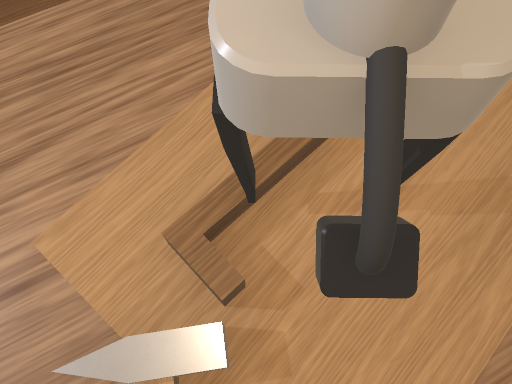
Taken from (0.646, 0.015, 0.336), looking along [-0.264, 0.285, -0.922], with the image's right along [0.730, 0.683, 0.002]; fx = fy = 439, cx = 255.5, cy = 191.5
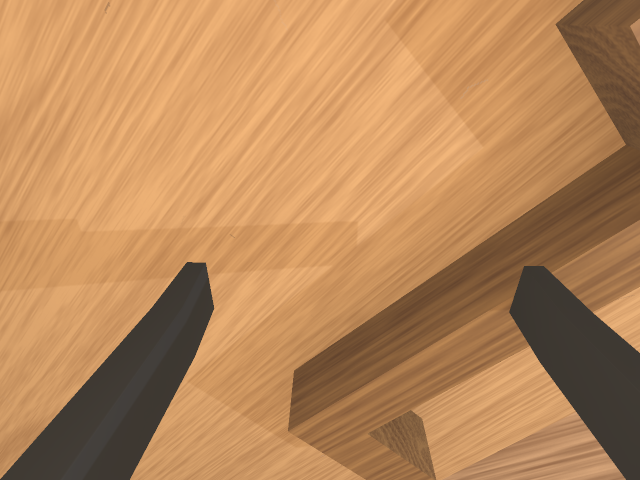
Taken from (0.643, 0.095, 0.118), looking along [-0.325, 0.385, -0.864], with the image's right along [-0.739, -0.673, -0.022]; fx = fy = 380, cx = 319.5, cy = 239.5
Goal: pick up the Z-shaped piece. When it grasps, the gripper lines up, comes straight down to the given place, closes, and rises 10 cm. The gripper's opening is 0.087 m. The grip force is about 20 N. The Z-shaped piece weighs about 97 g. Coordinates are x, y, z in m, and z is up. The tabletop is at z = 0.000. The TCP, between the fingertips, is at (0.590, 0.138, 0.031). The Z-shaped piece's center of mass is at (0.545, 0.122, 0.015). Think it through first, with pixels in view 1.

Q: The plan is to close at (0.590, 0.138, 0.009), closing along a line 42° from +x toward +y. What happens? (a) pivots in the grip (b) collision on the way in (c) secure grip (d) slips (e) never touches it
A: Open fingertips: (255, 203) and (364, 204)
Their height above the table: 0.009 m
Way in: a finger hits the Z-shaped piece at (255, 184).
Answer: b
